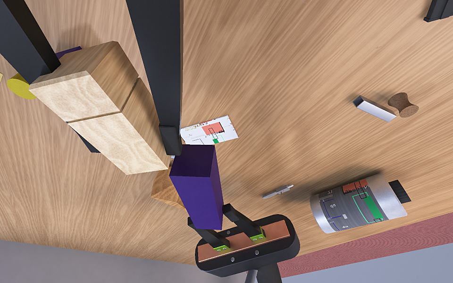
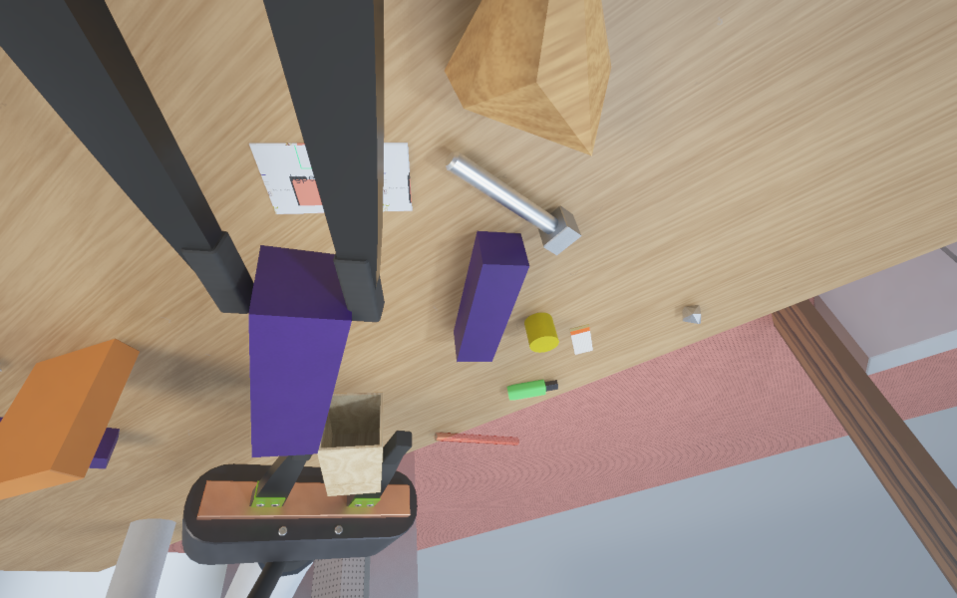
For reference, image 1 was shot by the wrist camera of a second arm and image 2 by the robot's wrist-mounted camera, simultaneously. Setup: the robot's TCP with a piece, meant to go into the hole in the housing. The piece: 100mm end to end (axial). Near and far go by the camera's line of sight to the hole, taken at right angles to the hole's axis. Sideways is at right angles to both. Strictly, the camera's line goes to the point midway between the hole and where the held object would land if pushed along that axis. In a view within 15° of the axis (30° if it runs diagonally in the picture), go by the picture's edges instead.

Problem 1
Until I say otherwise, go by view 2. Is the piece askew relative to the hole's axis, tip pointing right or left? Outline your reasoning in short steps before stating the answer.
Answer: Tip at [287, 427]
50 mm back along its center line: [294, 370]
If it were straight, that would be at [268, 369]
The difference has a component of 25.8 px right
At about 3.01 px/mm, that's 25.8 / 3.01 = 8.6 mm
Its back end leans asin(8.6 / 50) = 10° that way, so its tip points left
=> Left

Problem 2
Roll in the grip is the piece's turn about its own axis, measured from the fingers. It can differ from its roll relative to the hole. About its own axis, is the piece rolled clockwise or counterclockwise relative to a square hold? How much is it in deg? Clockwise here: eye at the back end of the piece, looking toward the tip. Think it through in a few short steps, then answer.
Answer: Across its tip, its midline runs from [255, 428] to [318, 426]
Square in the fingers, that would run from [257, 421] to [317, 432]
So it's rolled about 14° counterclockwise
=> Counterclockwise, 14 degrees

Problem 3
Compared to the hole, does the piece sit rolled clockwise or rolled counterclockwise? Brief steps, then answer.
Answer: Across its tip, its midline runs from [255, 428] to [318, 426]
Matched to the hole, that would run from [256, 426] to [318, 428]
So it's rolled about 4° counterclockwise
=> Counterclockwise

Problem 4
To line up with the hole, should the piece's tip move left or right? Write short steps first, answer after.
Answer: Tip at [287, 427], hole at [352, 419]
Gap along the axis ≈ 5.8 mm
Pushed straight in, it lands at [289, 432]
Its miss has a component of 64.0 px left
Scale that way ≈ 2.29 px/mm
Offset = 64.0 / 2.29 = 27.9 mm
=> Right
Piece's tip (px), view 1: [193, 159]
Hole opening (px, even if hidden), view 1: [153, 154]
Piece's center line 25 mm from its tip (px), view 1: [199, 178]
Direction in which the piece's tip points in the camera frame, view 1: [-0.06, -0.66, -0.75]
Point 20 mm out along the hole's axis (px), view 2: [350, 400]
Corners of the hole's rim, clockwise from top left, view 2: [326, 395], [380, 394], [379, 444], [320, 448]
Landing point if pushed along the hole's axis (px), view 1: [189, 154]
